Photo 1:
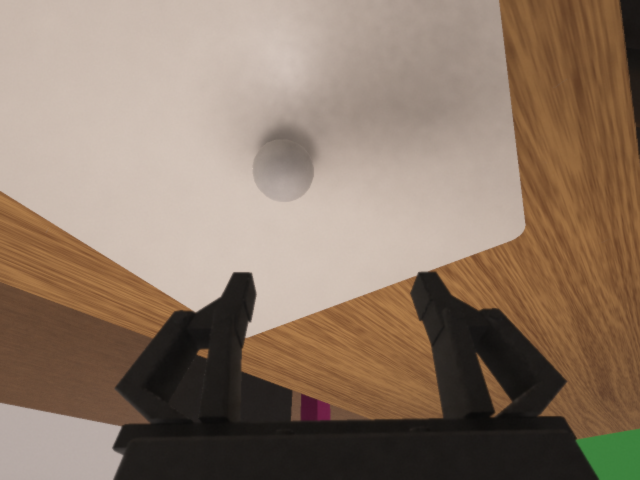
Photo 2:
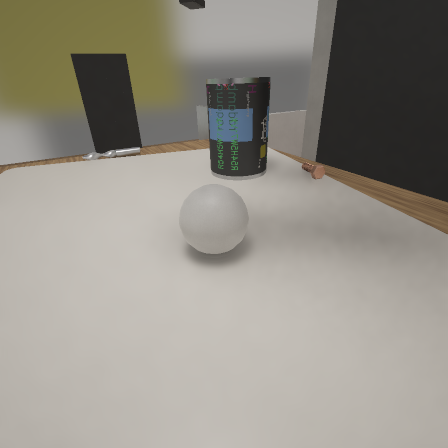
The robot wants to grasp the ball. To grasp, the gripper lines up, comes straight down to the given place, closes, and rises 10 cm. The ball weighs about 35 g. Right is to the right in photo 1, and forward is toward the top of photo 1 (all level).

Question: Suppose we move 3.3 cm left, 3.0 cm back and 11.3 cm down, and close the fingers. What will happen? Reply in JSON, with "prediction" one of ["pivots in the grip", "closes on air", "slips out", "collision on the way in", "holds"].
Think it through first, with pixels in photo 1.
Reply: Open fingertips: (242, 202) and (328, 203)
Their height above the table: 3.0 cm
Way in: clear.
The fingers overlap it by 1.0 cm from their tips.
They meet a corner or a slope.
That's too steep for friction to hold.
Answer: {"prediction": "slips out"}
